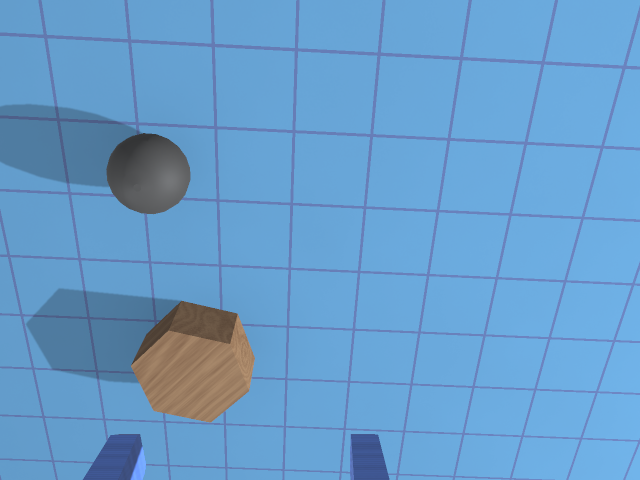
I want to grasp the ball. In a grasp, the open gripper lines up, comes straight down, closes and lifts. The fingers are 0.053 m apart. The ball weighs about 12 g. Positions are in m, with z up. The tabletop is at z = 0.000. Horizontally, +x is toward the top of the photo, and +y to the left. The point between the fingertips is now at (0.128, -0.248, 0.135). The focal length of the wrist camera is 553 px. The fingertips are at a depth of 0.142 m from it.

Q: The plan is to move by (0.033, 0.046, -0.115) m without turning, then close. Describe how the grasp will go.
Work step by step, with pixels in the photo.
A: Open fingertips: (102, 179) and (228, 178)
Their height above the table: 0.019 m
Way in: clear.
The fingers overlap it by 0.014 m from their tips.
Width at the pads: 0.033 m
Once gripped, the pads press on it about 10° from head-on.
Weight: about 12 g
Center of mass: (149, 174), 0.001 m horizontally from the middle of where it's gripped
The pads can hold that.
Answer: It's held firmly, and lifts cleanly.

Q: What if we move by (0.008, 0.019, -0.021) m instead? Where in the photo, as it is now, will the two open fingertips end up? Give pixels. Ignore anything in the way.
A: (94, 372) and (281, 372)

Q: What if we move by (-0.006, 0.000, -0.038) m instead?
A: (180, 373) and (344, 372)

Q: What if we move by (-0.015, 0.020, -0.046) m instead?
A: (130, 377) and (284, 376)

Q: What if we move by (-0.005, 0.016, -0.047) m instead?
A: (137, 350) and (294, 350)

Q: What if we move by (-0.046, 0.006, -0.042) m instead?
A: (179, 454) and (326, 454)

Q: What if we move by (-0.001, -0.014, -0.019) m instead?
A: (212, 400) and (396, 400)

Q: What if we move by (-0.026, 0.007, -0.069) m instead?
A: (187, 360) and (323, 360)
